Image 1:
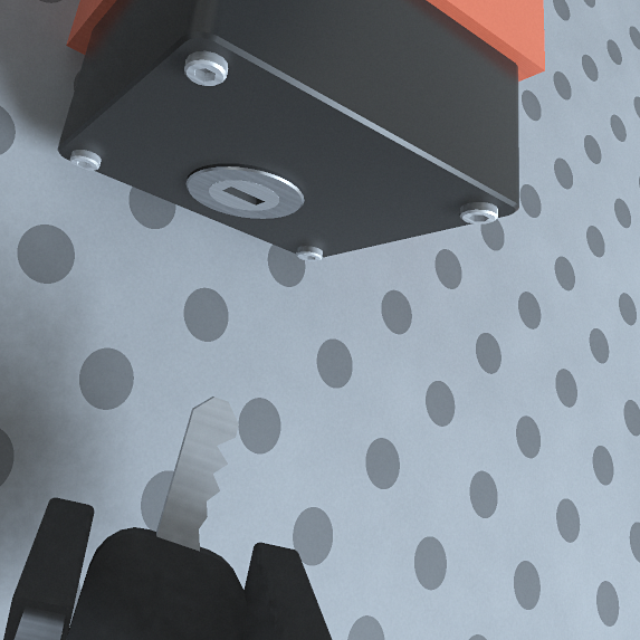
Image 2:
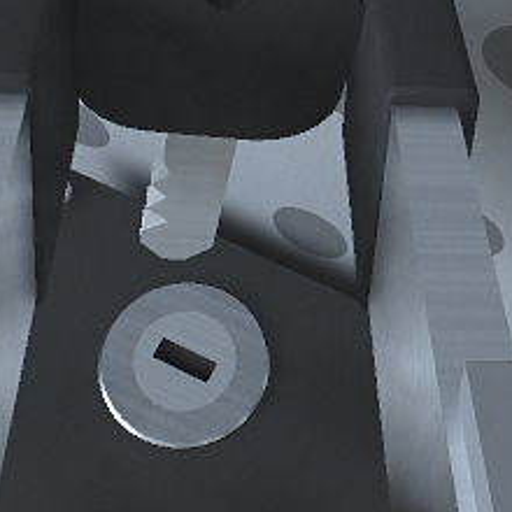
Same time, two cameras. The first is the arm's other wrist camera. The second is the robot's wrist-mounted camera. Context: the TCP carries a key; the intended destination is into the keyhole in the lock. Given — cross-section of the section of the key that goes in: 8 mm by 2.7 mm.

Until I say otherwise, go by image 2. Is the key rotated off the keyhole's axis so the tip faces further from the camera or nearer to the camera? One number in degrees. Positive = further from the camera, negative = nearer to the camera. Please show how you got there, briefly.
Tip at (173, 248)
30 mm back along its center line: (207, 78)
If it were straight, that would be at (174, 103)
The difference has a component of 26.9 px further from the camera
At about 8.78 px/mm, that's 26.9 / 8.78 = 3.1 mm
Its back end leans asin(3.1 / 30) = 6° that way, so its tip points nearer to the camera
=> -6
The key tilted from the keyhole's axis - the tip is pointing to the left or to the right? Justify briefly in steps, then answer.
Tip at (173, 248)
30 mm back along its center line: (207, 78)
If it were straight, that would be at (174, 103)
The difference has a component of 33.5 px to the right
At about 10.5 px/mm, that's 33.5 / 10.5 = 3.2 mm
Its back end leans asin(3.2 / 30) = 6° that way, so its tip points to the left
=> left
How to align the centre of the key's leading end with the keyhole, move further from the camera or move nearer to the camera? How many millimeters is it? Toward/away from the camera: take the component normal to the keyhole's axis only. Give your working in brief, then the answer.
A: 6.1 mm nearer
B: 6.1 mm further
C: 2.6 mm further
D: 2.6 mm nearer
Image 2: tip at (173, 248), keyhole at (184, 360)
Image 1: tip at (220, 398), keyhole at (243, 195)
Let g be the gap along the axis, d the offset away from image 2's camera, and s the offset to the right in image 2
s ≈ -1.5 mm
In image 2 it looks 12.0 mm out along the axis: 0.37 g + 0.93 d + 0.01 s = 12.0
In image 1 it looks 34.9 mm out along the axis: 0.92 g + 0.4 d - 0.04 s = 34.9
Solving: g = 39.0 mm, d = -2.6 mm
=> C
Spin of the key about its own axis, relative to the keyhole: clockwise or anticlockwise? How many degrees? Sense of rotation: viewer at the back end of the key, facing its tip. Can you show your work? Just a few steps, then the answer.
Across its tip, its midline runs from (163, 247) to (184, 249)
Matched to the keyhole, that would run from (164, 244) to (183, 253)
So it's rolled about 25° anticlockwise
=> anticlockwise, 25°
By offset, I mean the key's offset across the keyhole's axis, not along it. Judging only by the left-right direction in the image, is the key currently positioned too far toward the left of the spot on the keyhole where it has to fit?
Yes
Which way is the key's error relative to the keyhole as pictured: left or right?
Left
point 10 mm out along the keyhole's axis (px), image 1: (235, 242)
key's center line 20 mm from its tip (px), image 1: (186, 520)
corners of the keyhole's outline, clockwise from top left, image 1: (221, 190), (231, 186), (265, 201), (255, 205)
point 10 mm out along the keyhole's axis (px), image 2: (185, 330)
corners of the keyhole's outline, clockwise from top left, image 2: (163, 337), (217, 363), (206, 383), (152, 356)
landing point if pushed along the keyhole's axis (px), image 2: (173, 381)
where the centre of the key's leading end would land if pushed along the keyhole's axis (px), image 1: (253, 191)
